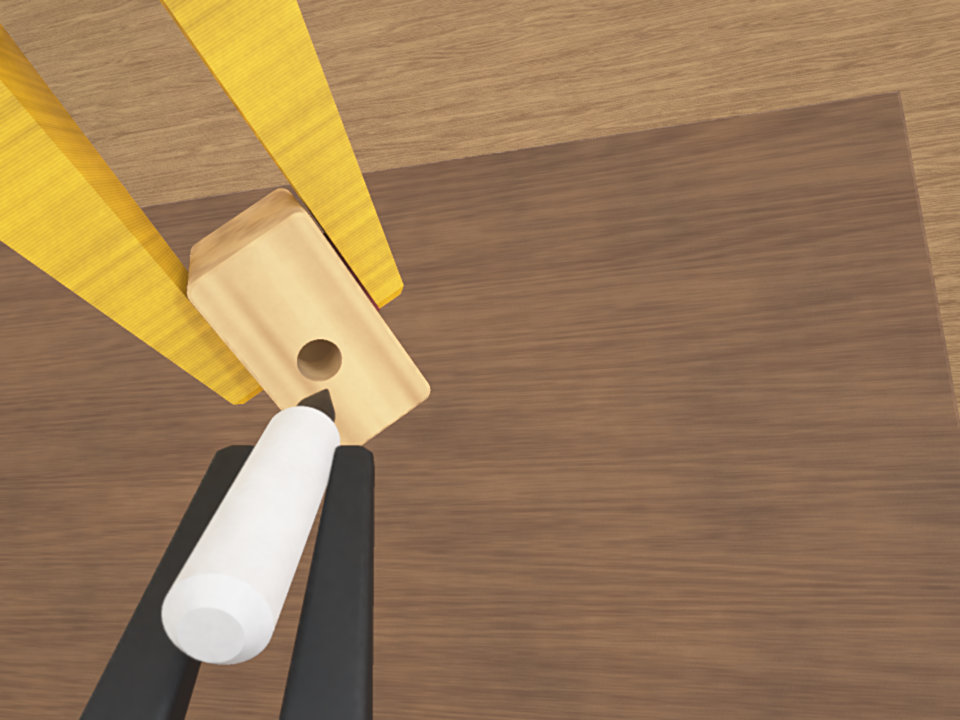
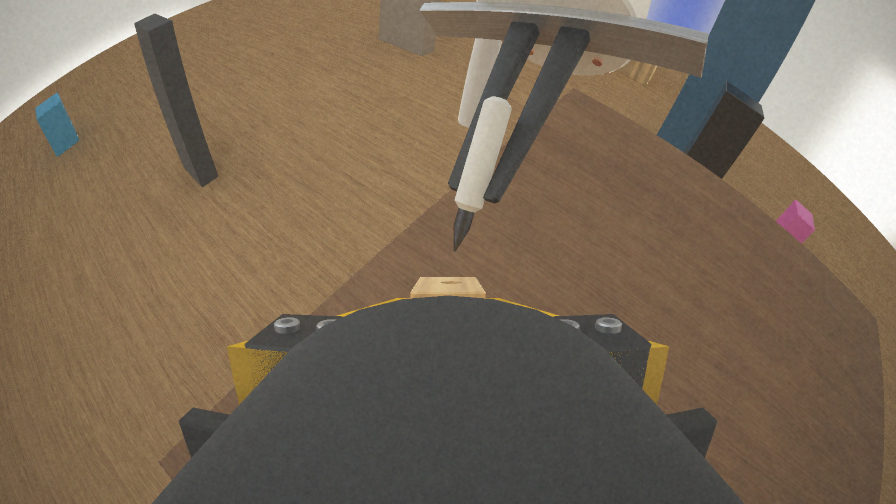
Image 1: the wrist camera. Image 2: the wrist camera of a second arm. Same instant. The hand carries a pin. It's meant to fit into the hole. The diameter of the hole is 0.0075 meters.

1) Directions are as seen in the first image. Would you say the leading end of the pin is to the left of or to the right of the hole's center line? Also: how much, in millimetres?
Left, 0.9 mm
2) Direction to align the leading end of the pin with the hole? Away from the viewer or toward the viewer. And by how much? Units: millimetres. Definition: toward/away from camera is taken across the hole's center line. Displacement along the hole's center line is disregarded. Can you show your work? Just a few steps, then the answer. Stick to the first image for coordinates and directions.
The first image: tip at [326, 391], hole at [319, 360]
The second image: tip at [454, 251], hole at [451, 282]
Let g be the gap along the axis, d the offset away from the first image's camera, and s the offset to the right in the first image
s ≈ -0.9 mm
In the first image it looks 4.7 mm out along the axis: 0.34 g + 0.94 d + 0.01 s = 4.7
In the second image it looks 11.0 mm out along the axis: 0.99 g + 0.12 d + 0.03 s = 11.0
Solving: g = 11.0 mm, d = 1.0 mm
=> Toward, 1.0 mm
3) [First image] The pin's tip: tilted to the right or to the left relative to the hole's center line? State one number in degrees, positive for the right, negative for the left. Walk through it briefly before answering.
Tip at [326, 391]
50 mm back along its center line: [228, 597]
If it were straight, that would be at [399, 574]
The difference has a component of 168.2 px to the left
At about 10.96 px/mm, that's 168.2 / 10.96 = 15.3 mm
Its tail end leans asin(15.3 / 50) = 18° that way, so its tip points to the right
=> 18
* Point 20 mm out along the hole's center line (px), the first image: [338, 404]
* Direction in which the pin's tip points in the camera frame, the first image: [0.00, -0.34, 0.94]
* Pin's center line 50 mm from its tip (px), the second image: [495, 113]
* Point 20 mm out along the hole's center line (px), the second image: [451, 225]
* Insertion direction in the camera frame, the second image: [0.00, 1.00, 0.05]
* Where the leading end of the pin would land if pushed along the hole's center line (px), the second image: [454, 282]
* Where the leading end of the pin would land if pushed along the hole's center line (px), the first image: [317, 367]
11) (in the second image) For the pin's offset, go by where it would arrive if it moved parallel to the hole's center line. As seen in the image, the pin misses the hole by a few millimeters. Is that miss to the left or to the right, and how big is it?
To the right, 1.1 mm
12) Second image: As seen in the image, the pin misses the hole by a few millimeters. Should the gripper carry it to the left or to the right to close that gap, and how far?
To the left, 1.1 mm
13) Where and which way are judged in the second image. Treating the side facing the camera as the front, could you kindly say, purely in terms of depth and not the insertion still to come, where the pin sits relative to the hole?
Behind it
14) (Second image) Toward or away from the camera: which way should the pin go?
Toward the camera
